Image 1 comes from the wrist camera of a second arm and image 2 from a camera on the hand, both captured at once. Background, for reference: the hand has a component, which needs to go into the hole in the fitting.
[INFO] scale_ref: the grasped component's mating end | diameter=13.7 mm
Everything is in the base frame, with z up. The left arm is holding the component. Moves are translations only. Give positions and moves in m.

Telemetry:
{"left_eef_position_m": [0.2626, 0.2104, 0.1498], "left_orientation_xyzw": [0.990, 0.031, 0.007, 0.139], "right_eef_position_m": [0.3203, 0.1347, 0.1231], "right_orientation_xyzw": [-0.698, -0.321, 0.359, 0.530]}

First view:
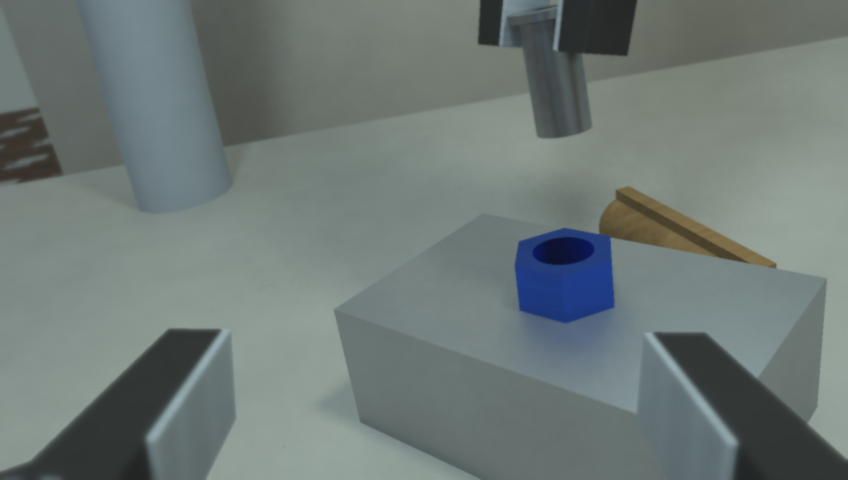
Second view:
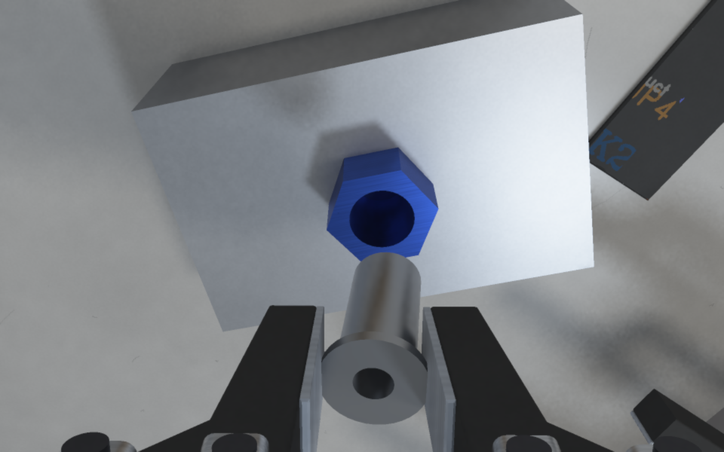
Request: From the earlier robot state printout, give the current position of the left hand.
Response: [0.2626, 0.2104, 0.1498]
